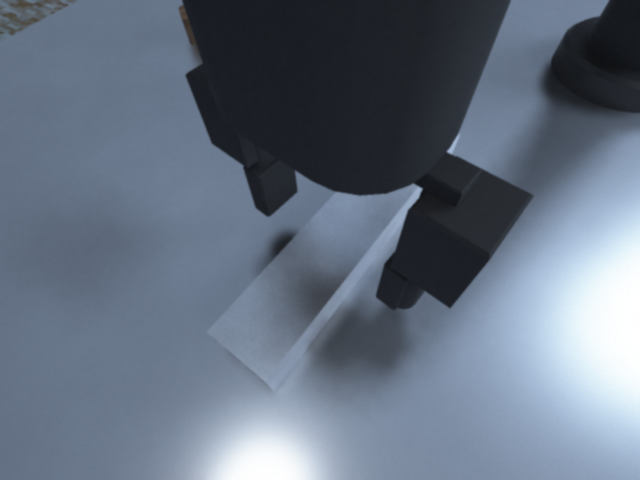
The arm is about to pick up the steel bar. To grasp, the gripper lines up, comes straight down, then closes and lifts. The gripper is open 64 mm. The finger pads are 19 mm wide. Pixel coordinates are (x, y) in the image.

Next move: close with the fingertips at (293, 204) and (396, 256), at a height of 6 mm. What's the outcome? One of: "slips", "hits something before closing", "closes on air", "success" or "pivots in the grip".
success
